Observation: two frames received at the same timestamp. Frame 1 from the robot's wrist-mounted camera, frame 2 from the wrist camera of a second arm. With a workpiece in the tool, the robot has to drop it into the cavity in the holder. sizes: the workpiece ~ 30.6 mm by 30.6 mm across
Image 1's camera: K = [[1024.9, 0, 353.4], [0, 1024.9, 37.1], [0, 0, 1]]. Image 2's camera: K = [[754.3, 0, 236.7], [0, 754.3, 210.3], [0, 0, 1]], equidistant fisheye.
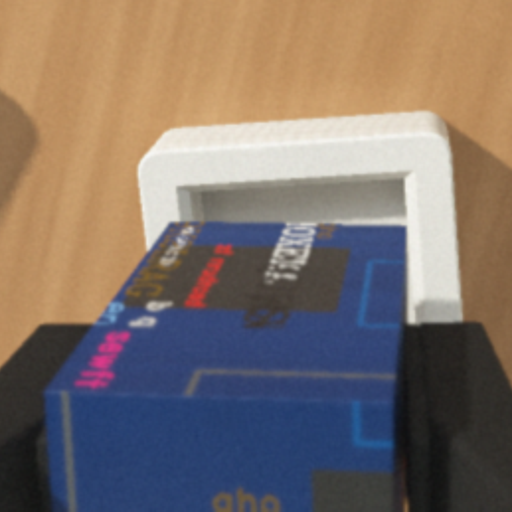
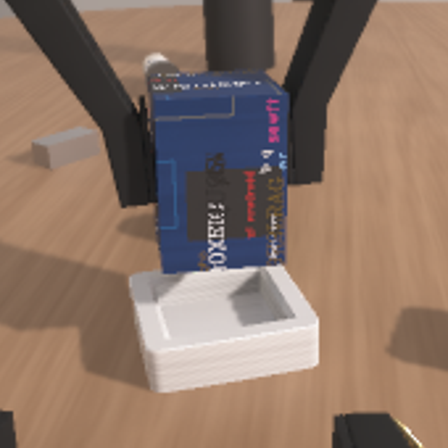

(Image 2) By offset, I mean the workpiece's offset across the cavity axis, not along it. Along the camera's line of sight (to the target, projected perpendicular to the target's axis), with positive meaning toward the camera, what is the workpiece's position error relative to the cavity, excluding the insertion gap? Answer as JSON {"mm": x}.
{"mm": 1.2}
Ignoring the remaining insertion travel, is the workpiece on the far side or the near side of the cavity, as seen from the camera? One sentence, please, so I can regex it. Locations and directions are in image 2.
It is on the near side.
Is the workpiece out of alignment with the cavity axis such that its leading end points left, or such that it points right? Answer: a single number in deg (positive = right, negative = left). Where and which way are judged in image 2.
-2
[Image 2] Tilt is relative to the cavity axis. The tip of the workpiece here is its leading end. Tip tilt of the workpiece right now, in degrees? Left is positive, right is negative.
+2°
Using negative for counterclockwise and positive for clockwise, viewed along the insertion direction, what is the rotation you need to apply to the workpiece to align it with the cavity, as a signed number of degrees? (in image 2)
-4°
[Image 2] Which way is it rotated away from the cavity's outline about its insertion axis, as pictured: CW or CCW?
CW
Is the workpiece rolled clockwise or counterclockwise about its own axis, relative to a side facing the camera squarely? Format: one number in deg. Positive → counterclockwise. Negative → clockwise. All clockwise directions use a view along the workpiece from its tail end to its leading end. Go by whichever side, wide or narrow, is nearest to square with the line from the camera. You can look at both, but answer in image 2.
7
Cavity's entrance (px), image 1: (305, 291)
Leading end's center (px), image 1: (290, 334)
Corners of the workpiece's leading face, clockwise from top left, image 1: (170, 220), (407, 224), (408, 446), (180, 438)
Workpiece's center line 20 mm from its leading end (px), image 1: (265, 416)
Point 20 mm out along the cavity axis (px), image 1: (290, 356)
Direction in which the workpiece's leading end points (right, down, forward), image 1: [0.08, -0.17, 0.98]
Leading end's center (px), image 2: (216, 244)
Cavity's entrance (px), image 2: (217, 297)
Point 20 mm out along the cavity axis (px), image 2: (213, 230)
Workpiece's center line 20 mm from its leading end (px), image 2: (214, 172)
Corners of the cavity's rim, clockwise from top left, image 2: (153, 280), (258, 265), (289, 315), (169, 334)
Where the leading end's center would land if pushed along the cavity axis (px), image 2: (219, 299)
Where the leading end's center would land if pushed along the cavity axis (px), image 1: (302, 283)
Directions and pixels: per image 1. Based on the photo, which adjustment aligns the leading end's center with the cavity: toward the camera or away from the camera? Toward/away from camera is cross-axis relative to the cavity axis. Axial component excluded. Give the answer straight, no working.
Away
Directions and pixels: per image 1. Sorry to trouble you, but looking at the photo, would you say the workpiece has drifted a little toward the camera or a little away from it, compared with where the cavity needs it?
toward
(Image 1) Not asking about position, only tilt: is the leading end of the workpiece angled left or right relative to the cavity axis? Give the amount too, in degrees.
Right, 2°
